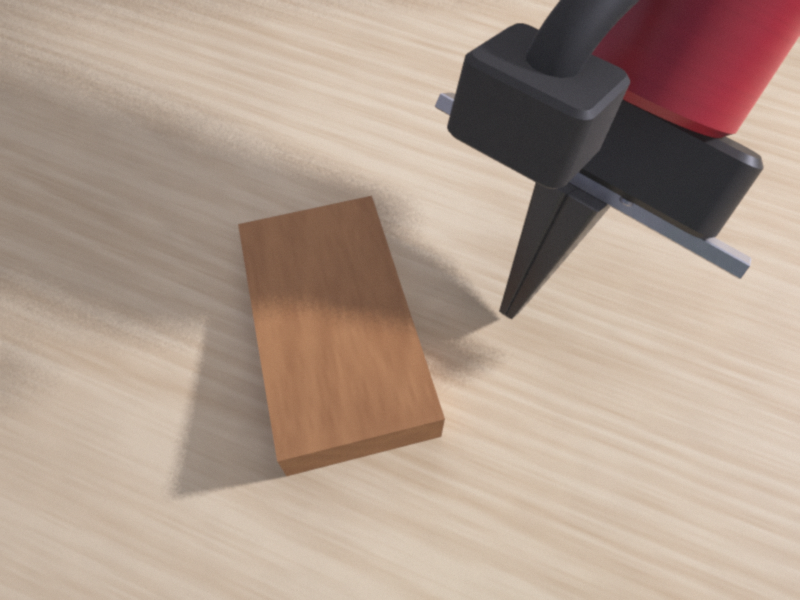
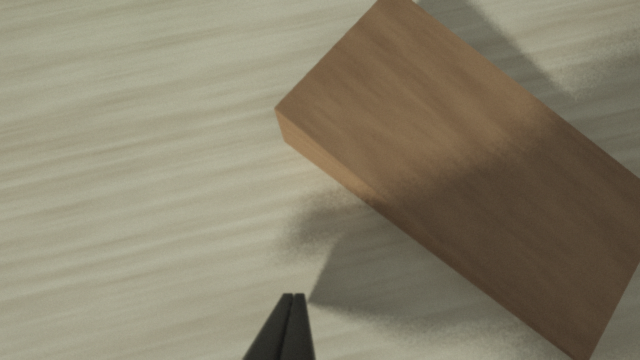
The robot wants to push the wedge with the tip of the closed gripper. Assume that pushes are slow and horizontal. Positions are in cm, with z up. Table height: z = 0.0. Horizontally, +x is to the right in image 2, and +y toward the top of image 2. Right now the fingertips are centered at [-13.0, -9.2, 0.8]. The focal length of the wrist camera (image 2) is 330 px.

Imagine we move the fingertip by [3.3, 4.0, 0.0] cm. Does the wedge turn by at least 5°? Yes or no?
No

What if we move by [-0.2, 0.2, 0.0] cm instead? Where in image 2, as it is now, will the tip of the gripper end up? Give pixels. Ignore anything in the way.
[288, 298]
